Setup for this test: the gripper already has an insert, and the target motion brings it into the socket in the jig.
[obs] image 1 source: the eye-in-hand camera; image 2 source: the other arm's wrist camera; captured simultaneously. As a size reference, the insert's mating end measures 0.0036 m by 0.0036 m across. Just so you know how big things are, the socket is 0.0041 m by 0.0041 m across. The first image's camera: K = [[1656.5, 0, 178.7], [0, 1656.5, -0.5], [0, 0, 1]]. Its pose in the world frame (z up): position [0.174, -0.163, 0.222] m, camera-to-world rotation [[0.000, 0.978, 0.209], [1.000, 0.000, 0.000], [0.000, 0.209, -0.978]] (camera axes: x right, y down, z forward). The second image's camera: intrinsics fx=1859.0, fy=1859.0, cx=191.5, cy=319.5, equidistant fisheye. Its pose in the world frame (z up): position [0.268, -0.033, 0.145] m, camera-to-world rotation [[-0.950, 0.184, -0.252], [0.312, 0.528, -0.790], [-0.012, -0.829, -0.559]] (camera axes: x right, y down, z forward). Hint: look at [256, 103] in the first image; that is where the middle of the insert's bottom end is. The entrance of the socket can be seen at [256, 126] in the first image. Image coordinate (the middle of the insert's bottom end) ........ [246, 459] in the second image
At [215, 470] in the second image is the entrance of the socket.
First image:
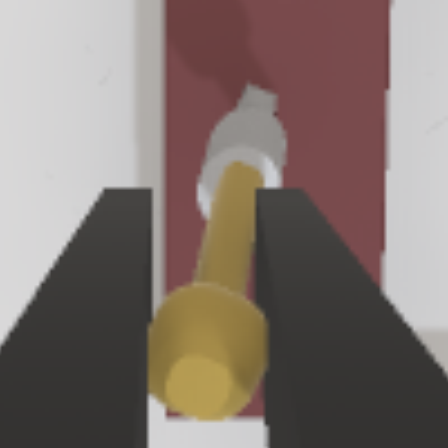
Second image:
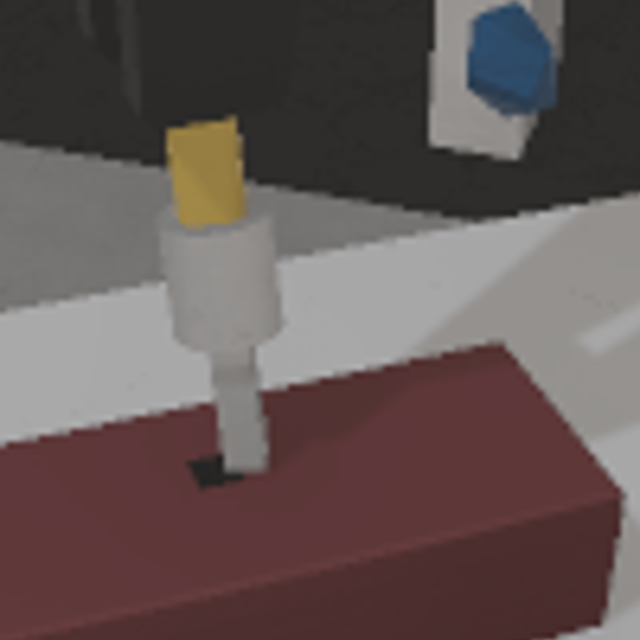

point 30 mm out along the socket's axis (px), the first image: [270, 216]
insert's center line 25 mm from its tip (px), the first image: [237, 192]
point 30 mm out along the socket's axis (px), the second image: [213, 173]
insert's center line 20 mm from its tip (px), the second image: [219, 259]
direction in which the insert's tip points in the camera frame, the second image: [0.13, 0.87, 0.48]
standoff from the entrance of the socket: 0.5 mm
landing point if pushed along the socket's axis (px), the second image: [246, 463]
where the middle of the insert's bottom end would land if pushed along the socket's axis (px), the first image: [256, 101]
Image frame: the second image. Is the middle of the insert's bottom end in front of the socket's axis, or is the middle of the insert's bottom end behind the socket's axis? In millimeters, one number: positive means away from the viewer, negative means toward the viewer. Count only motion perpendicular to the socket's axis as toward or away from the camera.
1.0
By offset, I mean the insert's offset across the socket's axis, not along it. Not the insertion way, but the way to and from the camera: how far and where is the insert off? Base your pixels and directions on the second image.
1.0 mm too far from the camera
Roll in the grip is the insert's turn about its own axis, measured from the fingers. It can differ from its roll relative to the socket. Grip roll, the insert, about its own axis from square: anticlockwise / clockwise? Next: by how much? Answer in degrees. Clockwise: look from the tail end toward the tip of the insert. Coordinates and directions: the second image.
Hard to tell from this view: somewhere between 42.0° clockwise and 8.0° clockwise. I'd look again from closer, or from another side.
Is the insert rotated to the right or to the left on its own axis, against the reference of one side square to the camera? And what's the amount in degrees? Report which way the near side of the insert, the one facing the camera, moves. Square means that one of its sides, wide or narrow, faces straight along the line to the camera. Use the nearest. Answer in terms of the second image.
Unclear from this view: somewhere between 45.0° left and 13.0° right. I'd look again from closer, or from another side.
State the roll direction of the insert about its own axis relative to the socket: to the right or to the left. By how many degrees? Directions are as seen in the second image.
Hard to tell from this view: somewhere between 47.0° left and 13.0° left. A closer look or another angle would help.
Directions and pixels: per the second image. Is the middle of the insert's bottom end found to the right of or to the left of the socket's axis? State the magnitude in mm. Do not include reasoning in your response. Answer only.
right, 2.7 mm
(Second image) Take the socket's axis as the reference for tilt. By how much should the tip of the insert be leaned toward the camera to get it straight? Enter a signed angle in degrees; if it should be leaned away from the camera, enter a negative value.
-4.7°
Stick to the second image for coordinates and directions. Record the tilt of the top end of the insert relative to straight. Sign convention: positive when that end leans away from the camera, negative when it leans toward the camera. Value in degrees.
4.7°
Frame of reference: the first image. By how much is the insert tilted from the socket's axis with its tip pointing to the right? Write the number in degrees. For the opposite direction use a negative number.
7.4
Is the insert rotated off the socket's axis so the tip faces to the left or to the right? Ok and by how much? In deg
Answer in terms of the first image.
right, 7.4°
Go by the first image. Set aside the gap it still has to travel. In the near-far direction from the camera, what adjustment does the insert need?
Move it farther from the camera.
